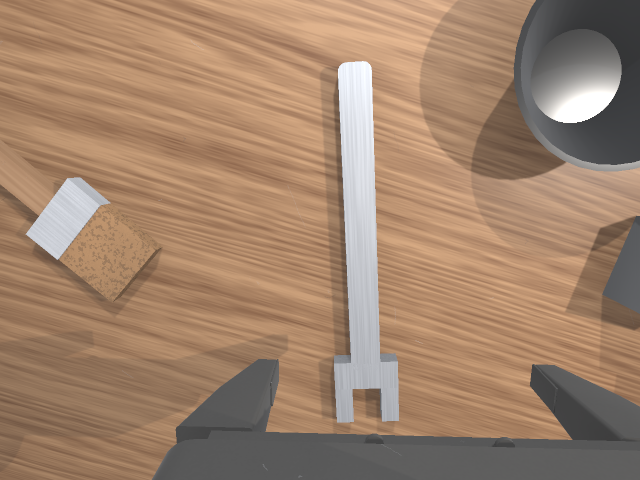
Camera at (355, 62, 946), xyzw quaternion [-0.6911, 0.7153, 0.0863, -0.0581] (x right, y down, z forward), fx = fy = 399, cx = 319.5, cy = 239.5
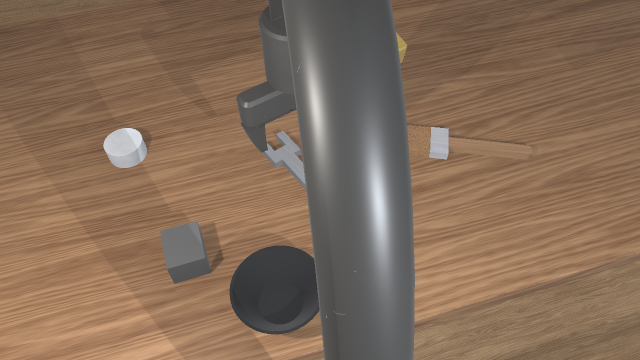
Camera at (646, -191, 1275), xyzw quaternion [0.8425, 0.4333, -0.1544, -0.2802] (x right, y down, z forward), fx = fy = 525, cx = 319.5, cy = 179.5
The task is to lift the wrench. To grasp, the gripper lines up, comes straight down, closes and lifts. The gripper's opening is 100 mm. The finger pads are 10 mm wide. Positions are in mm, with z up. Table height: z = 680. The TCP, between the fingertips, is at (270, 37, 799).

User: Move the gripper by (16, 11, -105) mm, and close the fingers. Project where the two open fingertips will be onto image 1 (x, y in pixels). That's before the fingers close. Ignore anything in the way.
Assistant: (282, 264) and (436, 265)

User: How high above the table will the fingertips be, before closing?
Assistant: 14 mm

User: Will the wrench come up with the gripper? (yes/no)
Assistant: no
